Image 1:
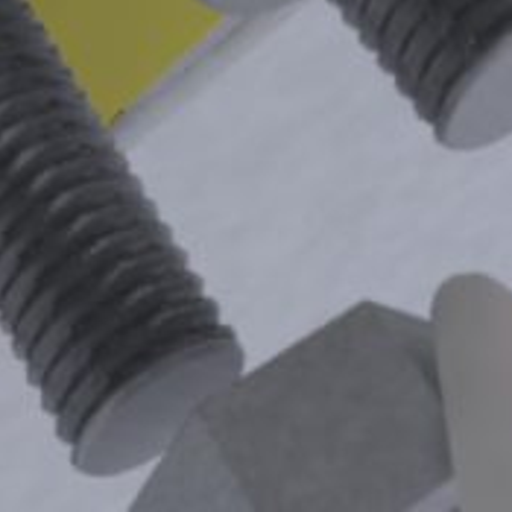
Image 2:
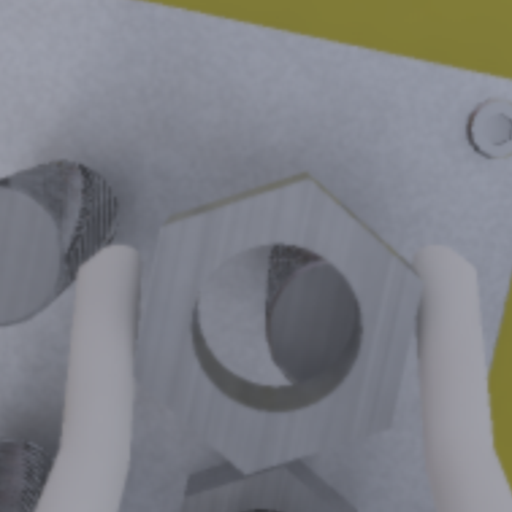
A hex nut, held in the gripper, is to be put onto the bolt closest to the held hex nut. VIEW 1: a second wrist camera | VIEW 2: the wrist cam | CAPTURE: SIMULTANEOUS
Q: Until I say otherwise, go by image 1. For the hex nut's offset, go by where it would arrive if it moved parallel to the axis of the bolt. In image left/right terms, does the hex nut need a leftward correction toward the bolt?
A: Yes
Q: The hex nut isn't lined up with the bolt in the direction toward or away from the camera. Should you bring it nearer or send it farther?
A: Farther
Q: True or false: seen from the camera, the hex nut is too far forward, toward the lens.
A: True
